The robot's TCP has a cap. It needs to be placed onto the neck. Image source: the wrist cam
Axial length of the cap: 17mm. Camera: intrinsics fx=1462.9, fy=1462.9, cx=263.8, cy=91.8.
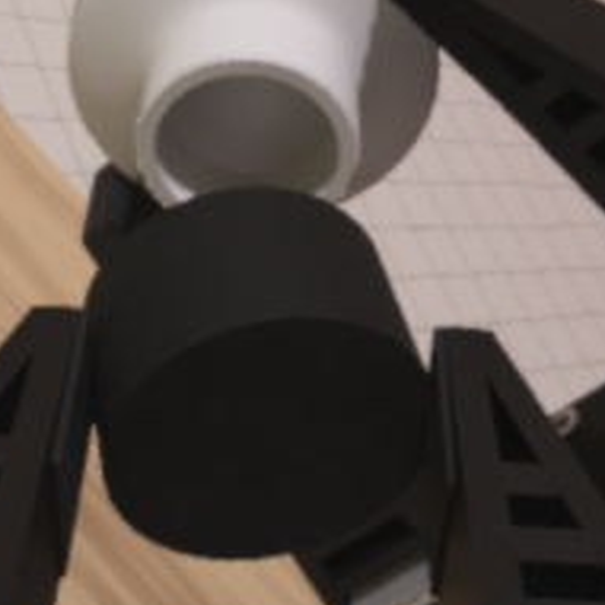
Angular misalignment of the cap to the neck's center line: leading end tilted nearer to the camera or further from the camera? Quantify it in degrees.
0°

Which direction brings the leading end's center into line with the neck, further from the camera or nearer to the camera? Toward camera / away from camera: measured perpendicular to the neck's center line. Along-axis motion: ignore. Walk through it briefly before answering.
Leading end at (235, 307), neck at (246, 152)
Gap along the axis ≈ 21.1 mm
Pushed straight on, it lands at (245, 168)
Its miss has a component of 15.7 px further from the camera
Scale that way ≈ 8.02 px/mm
Offset = 15.7 / 8.02 = 2.0 mm
Answer: Nearer

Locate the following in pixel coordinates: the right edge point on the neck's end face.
(354, 160)

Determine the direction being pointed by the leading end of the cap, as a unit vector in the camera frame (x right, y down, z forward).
[-0.20, -0.55, 0.81]

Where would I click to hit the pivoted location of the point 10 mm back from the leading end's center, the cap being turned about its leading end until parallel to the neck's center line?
(229, 387)
